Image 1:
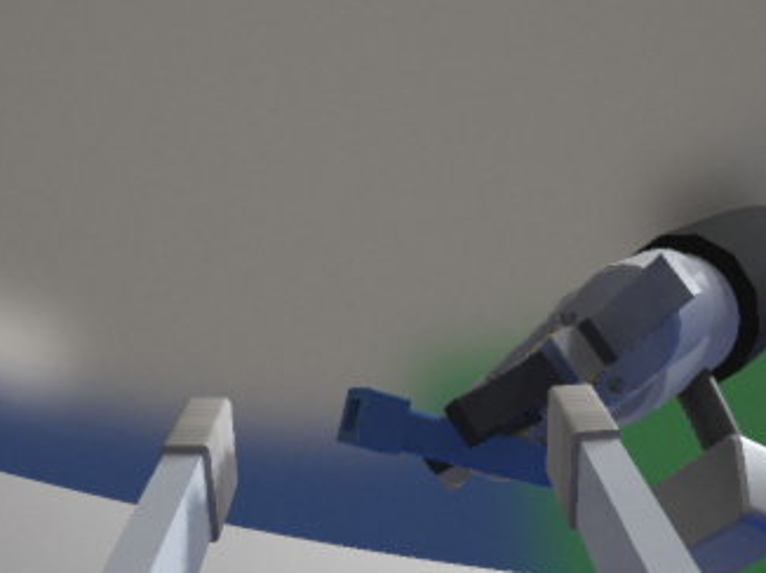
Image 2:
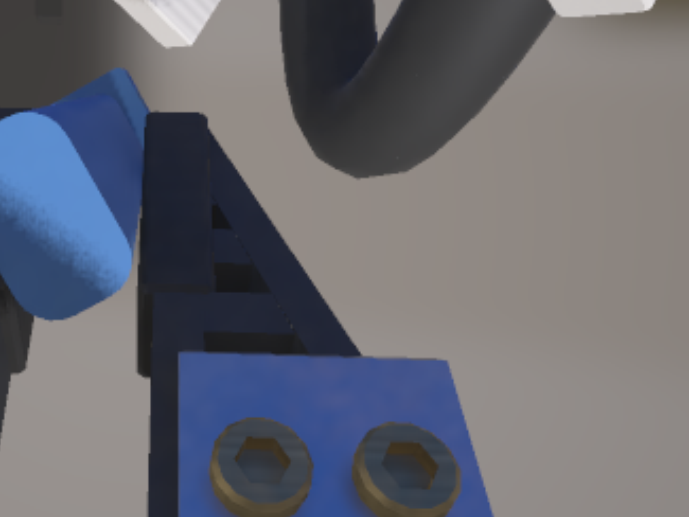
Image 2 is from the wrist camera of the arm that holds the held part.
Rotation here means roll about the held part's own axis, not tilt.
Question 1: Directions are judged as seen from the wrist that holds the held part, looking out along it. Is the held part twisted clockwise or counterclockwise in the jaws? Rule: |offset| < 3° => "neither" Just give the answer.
counterclockwise
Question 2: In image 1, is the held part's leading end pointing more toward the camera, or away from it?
toward
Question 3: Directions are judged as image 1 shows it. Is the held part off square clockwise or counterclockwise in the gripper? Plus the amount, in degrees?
clockwise, 31°
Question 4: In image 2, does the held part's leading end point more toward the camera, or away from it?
away
